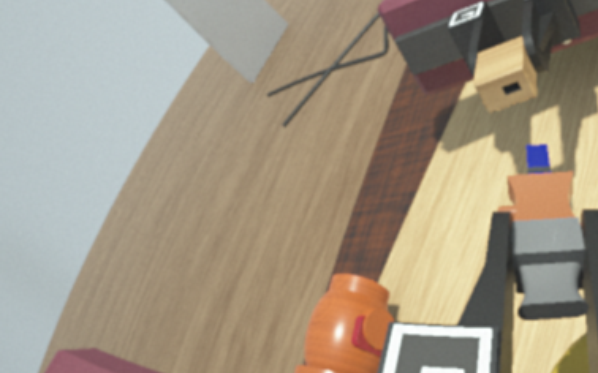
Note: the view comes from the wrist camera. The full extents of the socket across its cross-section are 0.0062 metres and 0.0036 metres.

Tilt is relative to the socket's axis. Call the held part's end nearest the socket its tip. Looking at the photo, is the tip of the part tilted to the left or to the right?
To the left.
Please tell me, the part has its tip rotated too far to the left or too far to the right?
Too far to the left.
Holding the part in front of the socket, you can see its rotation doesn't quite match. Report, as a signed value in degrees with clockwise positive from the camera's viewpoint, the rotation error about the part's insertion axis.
+20.7 degrees
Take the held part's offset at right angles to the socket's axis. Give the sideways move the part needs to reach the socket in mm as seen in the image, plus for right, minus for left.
-8 mm
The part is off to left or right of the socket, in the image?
Right
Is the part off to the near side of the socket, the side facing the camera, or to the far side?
near
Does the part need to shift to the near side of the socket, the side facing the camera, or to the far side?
far
